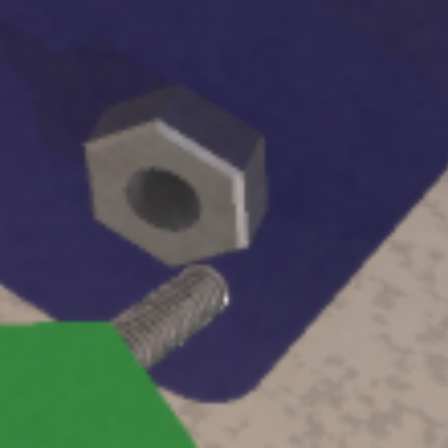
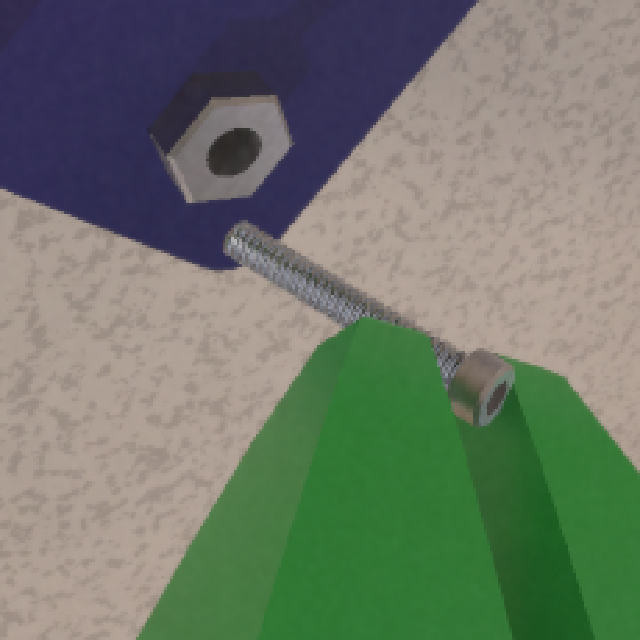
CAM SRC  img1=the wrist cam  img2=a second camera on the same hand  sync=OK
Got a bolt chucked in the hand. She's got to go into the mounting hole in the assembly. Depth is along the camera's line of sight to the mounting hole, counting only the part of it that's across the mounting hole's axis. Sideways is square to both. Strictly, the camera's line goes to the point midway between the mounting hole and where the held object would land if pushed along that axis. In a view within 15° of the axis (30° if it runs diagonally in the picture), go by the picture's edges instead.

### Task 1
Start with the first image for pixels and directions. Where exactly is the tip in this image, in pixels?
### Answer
(204, 289)
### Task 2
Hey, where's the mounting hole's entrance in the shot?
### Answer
(162, 199)
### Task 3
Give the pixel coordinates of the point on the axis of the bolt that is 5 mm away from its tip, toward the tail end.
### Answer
(162, 320)
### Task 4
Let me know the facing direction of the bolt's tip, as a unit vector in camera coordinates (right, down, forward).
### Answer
[0.57, -0.24, 0.79]
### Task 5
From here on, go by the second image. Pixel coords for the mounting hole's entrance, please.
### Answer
(234, 152)
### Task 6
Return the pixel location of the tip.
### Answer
(236, 237)
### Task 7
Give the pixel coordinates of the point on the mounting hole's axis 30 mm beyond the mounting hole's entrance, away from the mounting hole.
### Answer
(450, 438)
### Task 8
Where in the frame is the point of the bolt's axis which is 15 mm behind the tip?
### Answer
(397, 336)
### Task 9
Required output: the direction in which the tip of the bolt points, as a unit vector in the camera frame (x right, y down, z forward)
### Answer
[-0.77, -0.41, 0.50]
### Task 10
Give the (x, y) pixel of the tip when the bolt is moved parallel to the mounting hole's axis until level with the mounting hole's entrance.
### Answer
(208, 198)
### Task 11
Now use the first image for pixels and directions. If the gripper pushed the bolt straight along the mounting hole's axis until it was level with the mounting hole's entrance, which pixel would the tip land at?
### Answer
(234, 231)
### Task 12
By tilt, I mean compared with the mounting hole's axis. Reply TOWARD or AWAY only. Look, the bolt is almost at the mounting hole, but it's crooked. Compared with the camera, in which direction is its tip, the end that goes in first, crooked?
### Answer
AWAY
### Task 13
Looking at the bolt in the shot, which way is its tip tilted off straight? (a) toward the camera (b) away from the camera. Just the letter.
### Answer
b
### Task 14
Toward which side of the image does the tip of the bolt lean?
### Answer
Right
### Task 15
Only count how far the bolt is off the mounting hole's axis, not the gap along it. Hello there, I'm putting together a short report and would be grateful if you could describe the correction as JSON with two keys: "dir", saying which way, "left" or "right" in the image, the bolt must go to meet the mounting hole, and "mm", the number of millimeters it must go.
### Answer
{"dir": "left", "mm": 4.3}
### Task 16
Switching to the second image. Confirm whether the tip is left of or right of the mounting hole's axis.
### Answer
left
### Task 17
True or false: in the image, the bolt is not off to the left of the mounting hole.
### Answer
False
